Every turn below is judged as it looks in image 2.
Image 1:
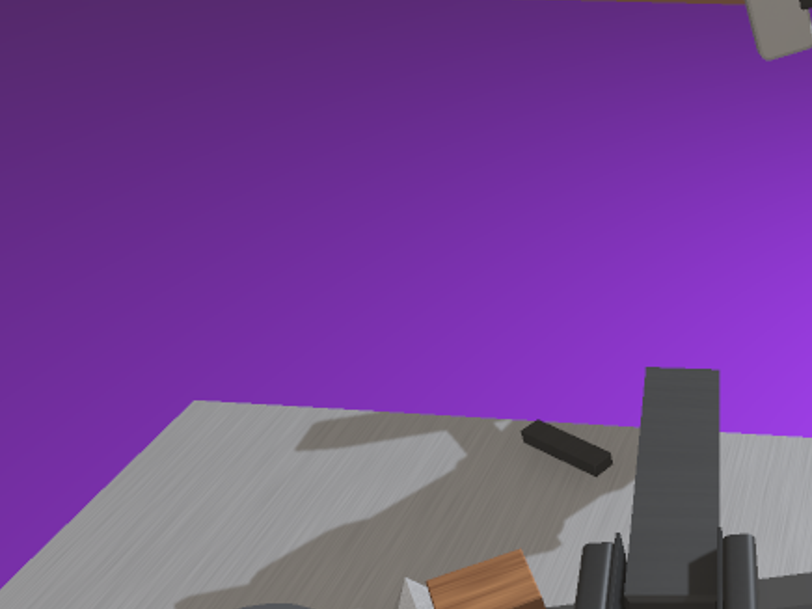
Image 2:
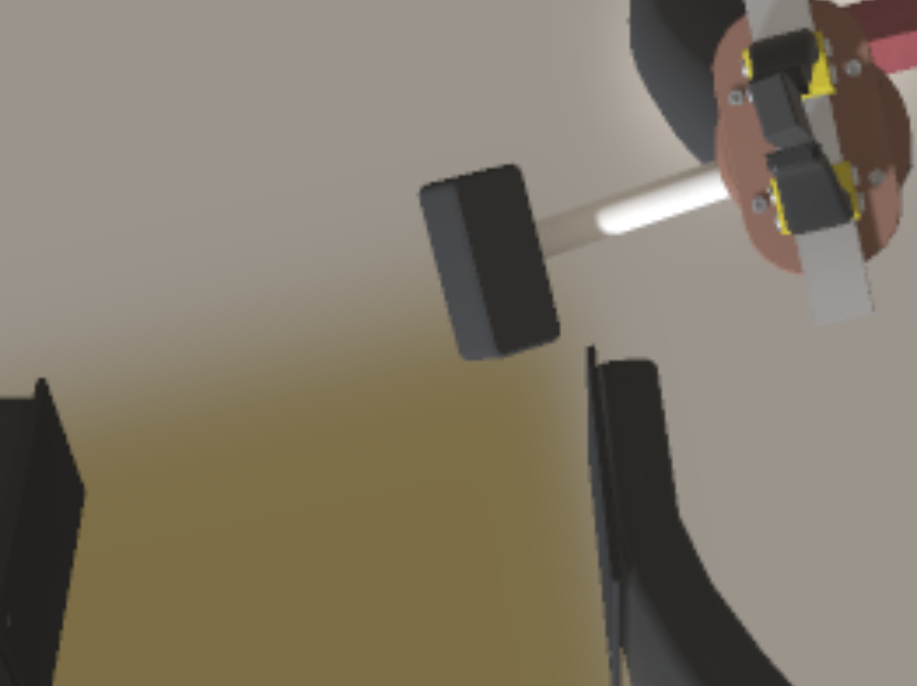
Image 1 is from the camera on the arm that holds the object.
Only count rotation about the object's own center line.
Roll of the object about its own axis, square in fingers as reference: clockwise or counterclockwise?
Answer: counterclockwise
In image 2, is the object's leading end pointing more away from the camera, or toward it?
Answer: toward
